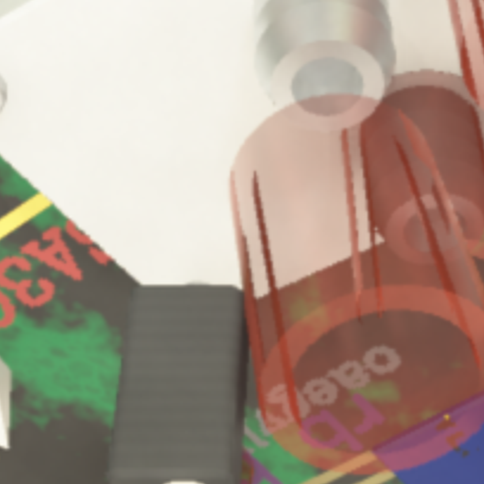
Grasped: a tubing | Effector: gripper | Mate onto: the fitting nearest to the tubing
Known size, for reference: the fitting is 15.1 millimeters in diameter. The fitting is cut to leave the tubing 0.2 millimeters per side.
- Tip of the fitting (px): (327, 87)
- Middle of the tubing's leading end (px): (331, 183)
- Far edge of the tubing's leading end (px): (340, 265)
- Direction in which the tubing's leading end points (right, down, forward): [-0.17, -0.63, 0.76]
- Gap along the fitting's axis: 13.0 mm
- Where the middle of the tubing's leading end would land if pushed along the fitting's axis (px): (324, 99)
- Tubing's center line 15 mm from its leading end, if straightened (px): (341, 298)
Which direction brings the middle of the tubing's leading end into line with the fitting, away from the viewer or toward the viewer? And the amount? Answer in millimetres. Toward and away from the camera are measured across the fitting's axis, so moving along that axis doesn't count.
1.6 mm toward
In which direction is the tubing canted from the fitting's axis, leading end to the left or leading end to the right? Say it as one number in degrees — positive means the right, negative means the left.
-6
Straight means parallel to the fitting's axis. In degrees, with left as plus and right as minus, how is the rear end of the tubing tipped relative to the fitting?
-6°
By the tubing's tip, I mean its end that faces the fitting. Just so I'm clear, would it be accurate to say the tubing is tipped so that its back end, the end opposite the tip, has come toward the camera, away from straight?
Yes
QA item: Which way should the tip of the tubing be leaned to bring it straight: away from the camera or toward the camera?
The tip should be leaned 9° toward the camera.
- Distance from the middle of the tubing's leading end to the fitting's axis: 1.7 mm
